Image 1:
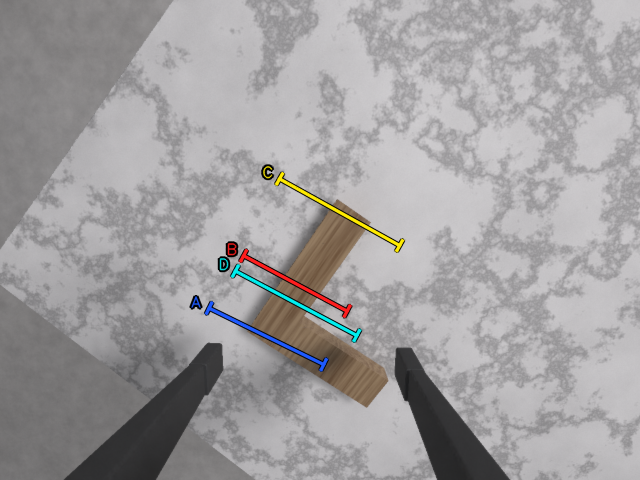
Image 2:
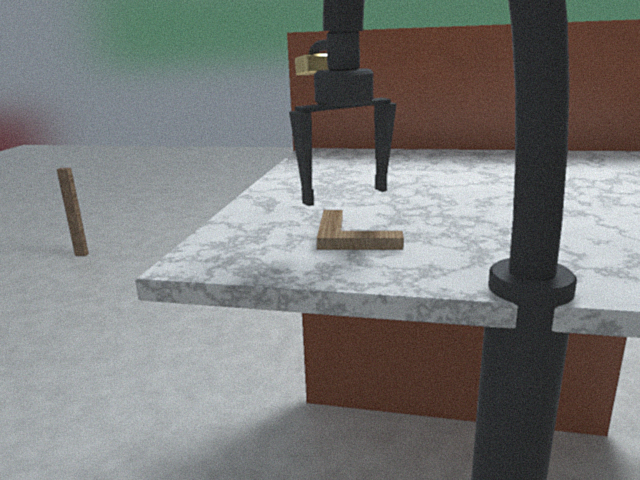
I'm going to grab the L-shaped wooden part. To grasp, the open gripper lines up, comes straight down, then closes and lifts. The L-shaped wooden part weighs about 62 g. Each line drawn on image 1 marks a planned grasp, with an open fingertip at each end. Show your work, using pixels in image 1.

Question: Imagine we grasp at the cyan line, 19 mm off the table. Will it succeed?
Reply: Open fingertips: (235, 271) and (356, 335)
Way in: clear.
Between the pads: nothing. They close 2 mm short of it.
Answer: No.
